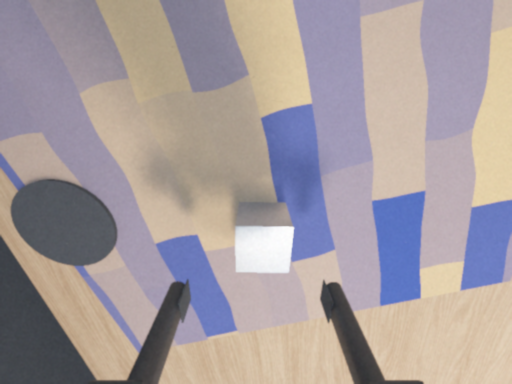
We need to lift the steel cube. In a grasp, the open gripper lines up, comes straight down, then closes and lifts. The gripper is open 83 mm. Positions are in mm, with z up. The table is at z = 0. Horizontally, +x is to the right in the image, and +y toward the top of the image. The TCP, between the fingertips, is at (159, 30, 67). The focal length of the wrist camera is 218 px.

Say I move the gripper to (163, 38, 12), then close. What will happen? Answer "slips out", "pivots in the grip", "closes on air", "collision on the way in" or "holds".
holds
